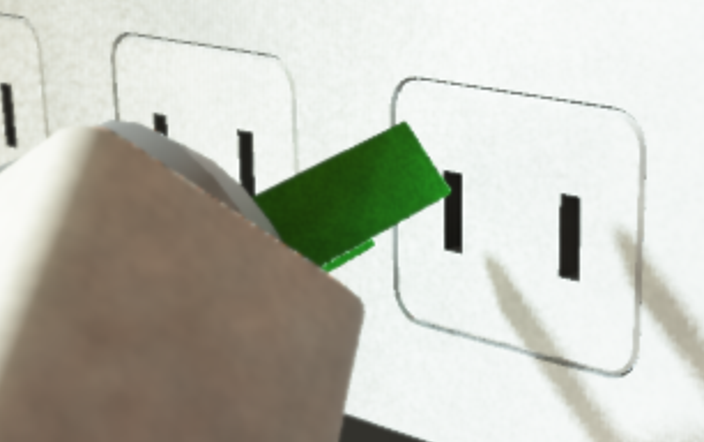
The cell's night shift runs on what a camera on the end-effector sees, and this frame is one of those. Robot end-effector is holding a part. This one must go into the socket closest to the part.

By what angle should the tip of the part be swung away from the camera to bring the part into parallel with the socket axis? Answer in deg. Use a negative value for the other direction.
8
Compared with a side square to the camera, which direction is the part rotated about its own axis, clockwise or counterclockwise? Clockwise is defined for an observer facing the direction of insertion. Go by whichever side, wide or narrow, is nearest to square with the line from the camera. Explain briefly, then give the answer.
Across its tip, its midline runs from [366, 152] to [410, 221]
Square to the camera, that would run from [368, 151] to [409, 222]
So it's rolled about 5° counterclockwise
So: Counterclockwise
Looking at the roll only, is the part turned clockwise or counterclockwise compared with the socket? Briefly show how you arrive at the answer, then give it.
Across its tip, its midline runs from [366, 152] to [410, 221]
Matched to the socket, that would run from [379, 150] to [397, 223]
So it's rolled about 32° counterclockwise
So: Counterclockwise
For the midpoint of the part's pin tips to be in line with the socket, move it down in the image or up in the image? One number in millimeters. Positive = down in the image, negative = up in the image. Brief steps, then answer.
Tip at [388, 187], socket at [509, 224]
Gap along the axis ≈ 8.8 mm
Pushed straight in, it lands at [466, 172]
Its miss has a component of 59.4 px up in the image
Scale that way ≈ 12.13 px/mm
Offset = 59.4 / 12.13 = 4.9 mm
So: 4.9
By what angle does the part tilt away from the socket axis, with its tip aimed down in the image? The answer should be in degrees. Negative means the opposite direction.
-14
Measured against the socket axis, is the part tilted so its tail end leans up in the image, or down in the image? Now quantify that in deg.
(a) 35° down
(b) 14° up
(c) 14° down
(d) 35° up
c
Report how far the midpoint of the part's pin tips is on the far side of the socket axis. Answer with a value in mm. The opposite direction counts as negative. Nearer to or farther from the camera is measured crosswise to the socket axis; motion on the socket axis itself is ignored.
3.5
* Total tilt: 16°
